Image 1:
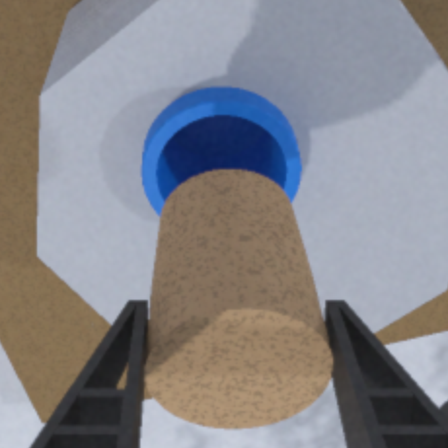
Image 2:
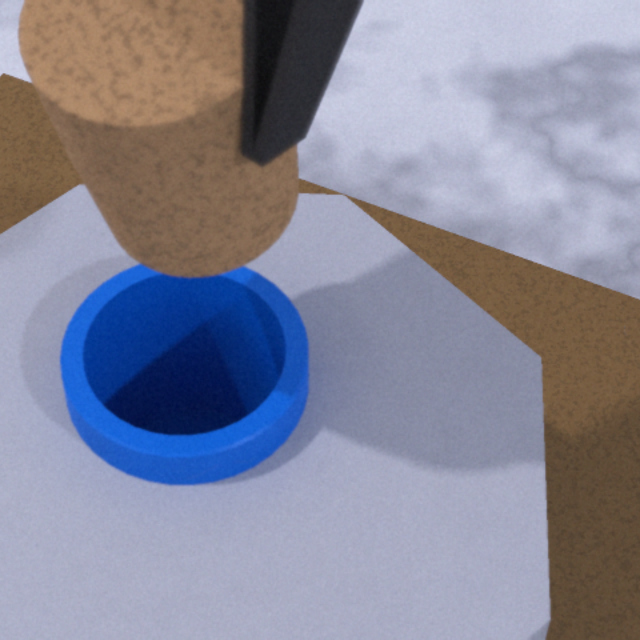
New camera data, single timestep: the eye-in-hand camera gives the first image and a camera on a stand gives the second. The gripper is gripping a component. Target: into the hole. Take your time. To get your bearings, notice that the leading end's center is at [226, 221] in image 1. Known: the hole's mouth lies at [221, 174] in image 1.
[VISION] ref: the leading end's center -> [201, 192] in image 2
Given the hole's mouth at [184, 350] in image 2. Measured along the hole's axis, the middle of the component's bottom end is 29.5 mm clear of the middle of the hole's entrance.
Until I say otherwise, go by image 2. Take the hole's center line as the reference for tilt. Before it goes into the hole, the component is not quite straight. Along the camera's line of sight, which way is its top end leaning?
Toward the camera

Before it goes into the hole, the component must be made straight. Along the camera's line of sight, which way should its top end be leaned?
Away from the camera

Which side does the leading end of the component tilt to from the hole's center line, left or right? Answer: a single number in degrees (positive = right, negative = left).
7

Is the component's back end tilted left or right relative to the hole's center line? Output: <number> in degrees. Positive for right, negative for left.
-7

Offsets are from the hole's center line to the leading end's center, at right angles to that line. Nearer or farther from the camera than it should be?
farther

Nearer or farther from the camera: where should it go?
nearer
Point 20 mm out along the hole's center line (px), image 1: [225, 220]
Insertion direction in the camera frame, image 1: [-0.01, -0.52, 0.86]
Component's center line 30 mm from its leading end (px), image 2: [161, 53]
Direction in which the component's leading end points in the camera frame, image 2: [0.16, 0.48, 0.86]
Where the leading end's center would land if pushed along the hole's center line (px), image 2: [210, 326]
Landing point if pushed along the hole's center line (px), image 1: [221, 152]
